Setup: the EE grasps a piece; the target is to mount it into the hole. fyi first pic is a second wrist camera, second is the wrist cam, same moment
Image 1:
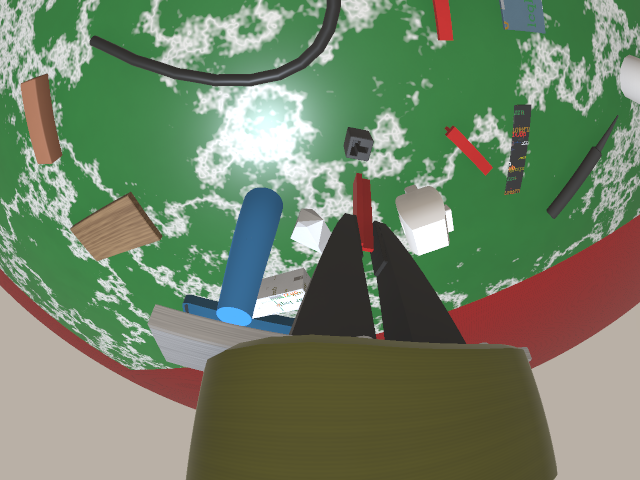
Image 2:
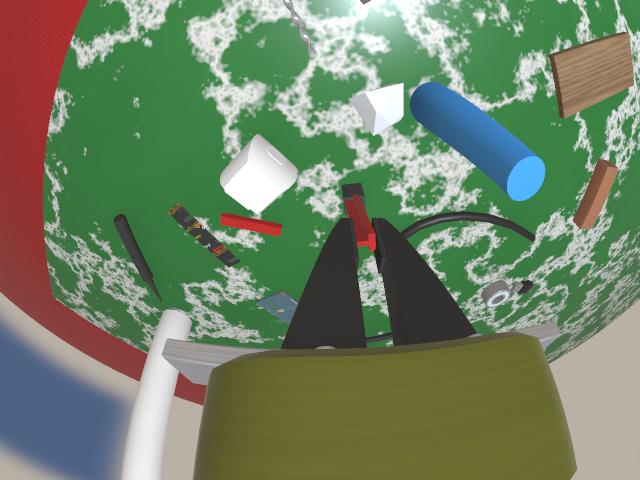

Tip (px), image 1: (362, 179)
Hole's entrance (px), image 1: (359, 149)
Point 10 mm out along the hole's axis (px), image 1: (362, 156)
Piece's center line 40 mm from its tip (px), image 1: (363, 242)
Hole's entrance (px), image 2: (354, 206)
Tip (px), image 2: (351, 201)
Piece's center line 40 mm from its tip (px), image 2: (364, 238)
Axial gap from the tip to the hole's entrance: 1.2 cm
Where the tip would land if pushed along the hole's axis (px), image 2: (349, 189)
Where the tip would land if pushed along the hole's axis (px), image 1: (359, 169)
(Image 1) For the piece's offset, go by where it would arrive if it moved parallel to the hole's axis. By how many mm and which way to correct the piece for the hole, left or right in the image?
4 mm right
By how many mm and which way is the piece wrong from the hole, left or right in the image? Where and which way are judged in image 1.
4 mm left
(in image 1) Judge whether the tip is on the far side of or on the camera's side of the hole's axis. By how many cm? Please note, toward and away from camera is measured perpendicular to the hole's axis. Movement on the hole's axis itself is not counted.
Far side, 1.1 cm
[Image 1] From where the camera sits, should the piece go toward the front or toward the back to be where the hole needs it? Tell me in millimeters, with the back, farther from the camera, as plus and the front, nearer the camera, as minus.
-11 mm
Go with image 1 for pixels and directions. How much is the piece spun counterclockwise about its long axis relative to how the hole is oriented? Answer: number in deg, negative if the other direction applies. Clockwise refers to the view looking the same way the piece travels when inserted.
0
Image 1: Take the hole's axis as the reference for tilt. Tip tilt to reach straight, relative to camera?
8° away from the camera.
